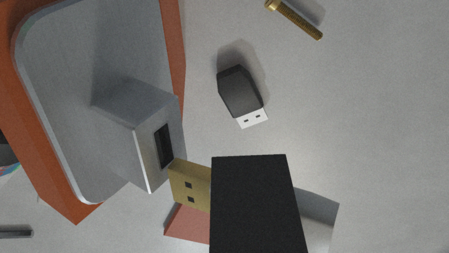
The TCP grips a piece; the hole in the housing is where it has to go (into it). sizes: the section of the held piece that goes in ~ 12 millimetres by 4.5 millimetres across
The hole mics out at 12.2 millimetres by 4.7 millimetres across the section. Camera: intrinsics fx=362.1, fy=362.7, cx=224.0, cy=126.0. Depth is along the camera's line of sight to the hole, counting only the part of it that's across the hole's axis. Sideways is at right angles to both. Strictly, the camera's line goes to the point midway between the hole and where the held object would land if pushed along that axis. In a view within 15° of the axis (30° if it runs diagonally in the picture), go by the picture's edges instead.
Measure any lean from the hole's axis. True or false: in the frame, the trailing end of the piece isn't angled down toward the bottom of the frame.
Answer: True
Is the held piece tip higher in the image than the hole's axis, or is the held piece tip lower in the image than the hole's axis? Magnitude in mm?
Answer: lower, 5.9 mm
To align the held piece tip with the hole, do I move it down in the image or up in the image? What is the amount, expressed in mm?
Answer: up, 5.9 mm
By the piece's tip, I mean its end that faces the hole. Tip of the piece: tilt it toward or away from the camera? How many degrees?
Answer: Away, 5°
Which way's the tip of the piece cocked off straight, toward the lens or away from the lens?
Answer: Toward
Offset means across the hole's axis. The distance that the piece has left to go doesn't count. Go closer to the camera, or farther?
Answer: Closer.
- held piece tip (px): [174, 179]
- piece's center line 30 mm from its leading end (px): [289, 216]
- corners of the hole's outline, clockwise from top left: [153, 133], [167, 122], [174, 158], [161, 170]
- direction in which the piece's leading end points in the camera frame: [-0.91, -0.23, 0.36]
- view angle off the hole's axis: 55°
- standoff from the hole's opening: 3.1 mm
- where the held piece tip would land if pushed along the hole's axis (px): [165, 174]
